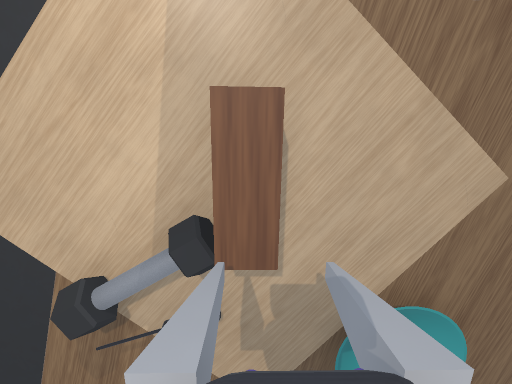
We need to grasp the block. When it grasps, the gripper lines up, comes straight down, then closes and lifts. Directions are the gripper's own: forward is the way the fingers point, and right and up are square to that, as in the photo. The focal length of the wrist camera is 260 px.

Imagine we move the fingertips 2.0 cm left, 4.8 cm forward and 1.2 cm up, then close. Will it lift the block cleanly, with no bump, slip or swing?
Yes

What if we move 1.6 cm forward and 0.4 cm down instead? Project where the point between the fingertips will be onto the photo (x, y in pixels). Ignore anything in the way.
(273, 263)

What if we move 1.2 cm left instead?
(258, 270)

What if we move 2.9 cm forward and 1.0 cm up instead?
(271, 239)

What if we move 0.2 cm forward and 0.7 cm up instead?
(275, 259)

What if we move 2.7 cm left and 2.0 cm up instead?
(236, 244)

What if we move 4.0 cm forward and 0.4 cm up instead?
(271, 239)

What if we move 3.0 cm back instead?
(279, 298)

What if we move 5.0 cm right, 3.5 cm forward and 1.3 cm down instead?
(329, 261)
